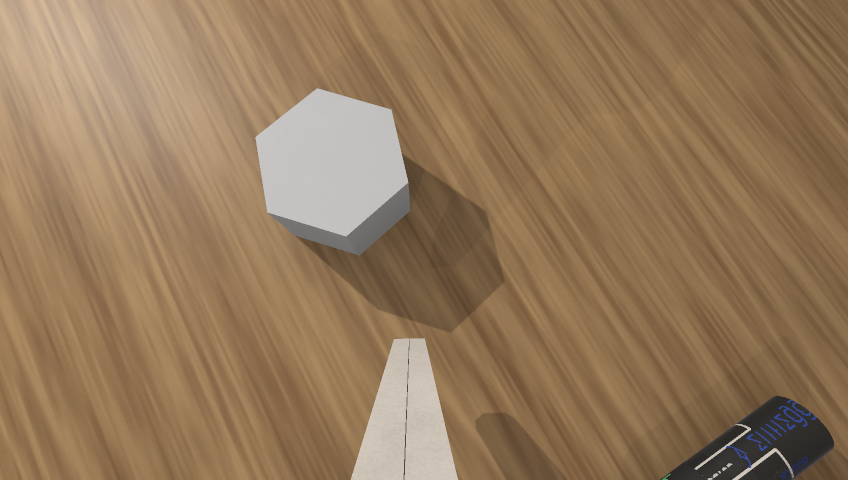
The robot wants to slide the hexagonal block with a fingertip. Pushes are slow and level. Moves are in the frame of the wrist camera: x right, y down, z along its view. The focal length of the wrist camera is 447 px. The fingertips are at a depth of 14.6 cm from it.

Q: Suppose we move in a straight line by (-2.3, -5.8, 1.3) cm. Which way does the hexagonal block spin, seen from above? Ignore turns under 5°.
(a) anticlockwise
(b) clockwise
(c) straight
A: c

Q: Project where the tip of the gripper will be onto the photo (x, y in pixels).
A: (345, 175)
